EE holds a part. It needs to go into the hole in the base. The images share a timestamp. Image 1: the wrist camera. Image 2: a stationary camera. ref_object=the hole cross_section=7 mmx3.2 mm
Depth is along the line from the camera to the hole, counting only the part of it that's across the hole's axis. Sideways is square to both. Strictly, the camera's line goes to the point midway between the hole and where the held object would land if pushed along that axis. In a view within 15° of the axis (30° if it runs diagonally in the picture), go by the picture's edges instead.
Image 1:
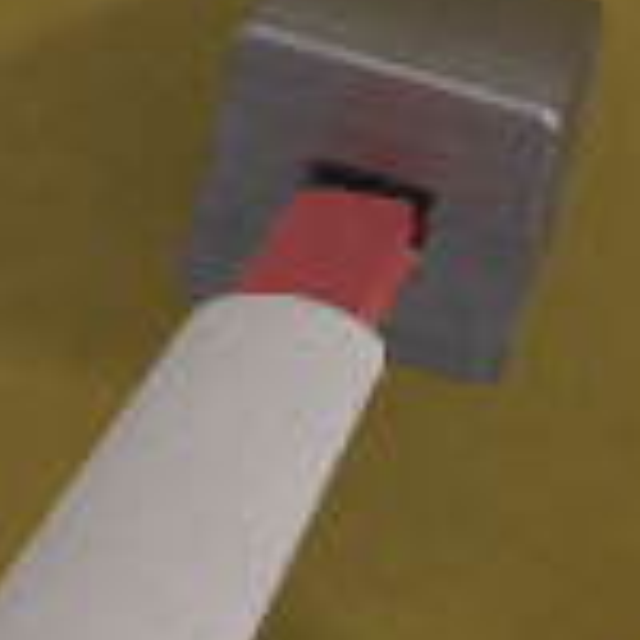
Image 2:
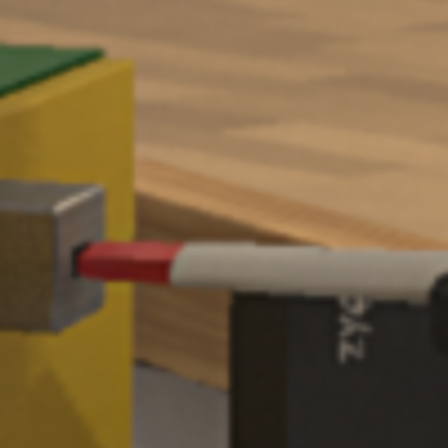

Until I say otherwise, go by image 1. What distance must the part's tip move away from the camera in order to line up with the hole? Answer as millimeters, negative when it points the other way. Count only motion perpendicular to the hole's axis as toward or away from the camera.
0.0
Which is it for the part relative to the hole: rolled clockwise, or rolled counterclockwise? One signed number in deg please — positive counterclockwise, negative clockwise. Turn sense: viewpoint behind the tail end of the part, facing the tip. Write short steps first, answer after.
Across its tip, its midline runs from [316, 207] to [404, 221]
Matched to the hole, that would run from [317, 201] to [403, 228]
So it's rolled about 8° counterclockwise
Answer: 8
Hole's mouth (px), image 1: [363, 208]
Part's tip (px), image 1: [360, 214]
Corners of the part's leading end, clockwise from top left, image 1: [319, 186], [407, 200], [402, 243], [314, 228]
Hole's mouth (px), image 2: [81, 259]
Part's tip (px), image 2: [86, 259]
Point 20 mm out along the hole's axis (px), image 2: [241, 269]
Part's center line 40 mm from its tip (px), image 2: [408, 275]
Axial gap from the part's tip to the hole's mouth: 0.6 mm
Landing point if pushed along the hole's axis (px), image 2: [81, 259]
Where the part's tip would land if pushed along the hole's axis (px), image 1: [363, 208]
